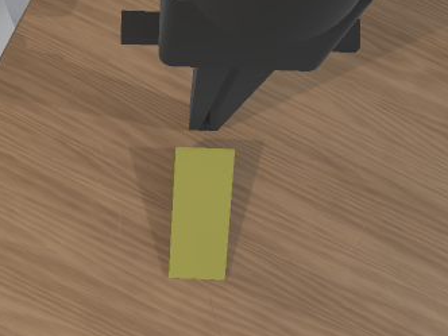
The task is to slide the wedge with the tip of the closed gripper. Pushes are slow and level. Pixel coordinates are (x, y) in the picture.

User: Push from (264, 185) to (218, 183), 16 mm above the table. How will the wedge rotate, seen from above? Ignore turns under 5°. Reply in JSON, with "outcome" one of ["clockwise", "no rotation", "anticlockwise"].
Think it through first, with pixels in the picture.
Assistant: In the picture, it goes mostly left.
The center of mass is at (200, 199).
The push's line passes above the center of mass.
Pushing left, above the center of mass, turns it counterclockwise.
Answer: {"outcome": "anticlockwise"}
